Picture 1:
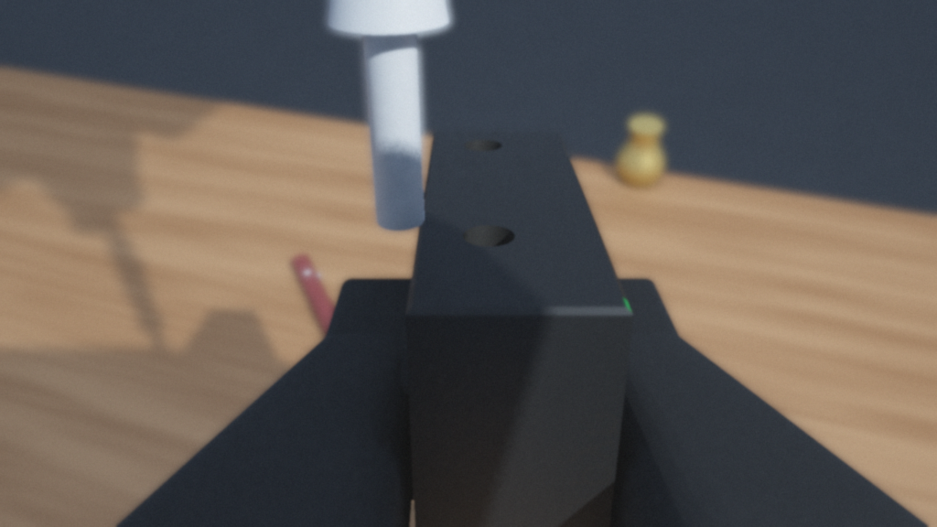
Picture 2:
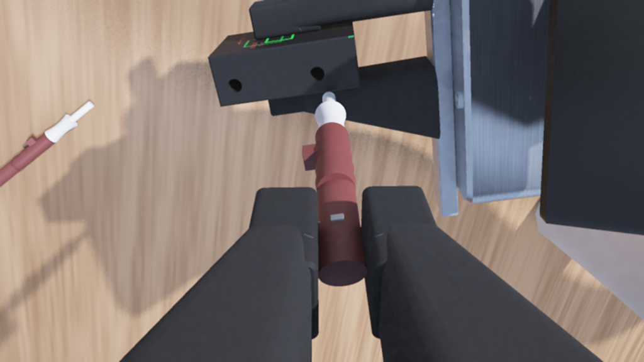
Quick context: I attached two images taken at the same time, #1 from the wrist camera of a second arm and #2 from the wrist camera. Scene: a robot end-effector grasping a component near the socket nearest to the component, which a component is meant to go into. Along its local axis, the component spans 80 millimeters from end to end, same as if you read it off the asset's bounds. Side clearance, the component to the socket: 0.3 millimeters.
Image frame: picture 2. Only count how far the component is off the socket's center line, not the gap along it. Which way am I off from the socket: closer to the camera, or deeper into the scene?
Deeper into the scene.
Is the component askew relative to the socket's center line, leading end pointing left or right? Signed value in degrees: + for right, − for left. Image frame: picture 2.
-2.3
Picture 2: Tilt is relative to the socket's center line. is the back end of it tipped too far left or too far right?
right
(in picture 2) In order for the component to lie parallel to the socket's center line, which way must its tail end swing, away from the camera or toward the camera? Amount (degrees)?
0.0°
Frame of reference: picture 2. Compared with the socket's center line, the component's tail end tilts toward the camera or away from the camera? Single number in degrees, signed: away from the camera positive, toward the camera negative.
0.0
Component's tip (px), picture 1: (400, 221)
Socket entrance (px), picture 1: (488, 235)
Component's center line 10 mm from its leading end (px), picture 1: (392, 89)
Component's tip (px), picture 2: (329, 97)
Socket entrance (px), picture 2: (317, 73)
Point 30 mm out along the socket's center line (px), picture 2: (312, 109)
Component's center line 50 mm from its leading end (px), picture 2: (335, 179)
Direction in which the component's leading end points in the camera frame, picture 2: [-0.01, -0.46, 0.89]
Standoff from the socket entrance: 2 mm
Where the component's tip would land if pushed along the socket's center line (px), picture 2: (329, 95)
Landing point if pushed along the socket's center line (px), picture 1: (401, 248)
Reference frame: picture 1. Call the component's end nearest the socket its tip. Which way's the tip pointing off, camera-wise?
Away from the camera.
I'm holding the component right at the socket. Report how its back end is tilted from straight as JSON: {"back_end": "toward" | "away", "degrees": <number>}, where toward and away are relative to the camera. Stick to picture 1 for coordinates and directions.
{"back_end": "toward", "degrees": 2.2}
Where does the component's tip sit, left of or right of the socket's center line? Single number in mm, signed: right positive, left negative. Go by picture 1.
-7
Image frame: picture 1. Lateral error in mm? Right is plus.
-7 mm
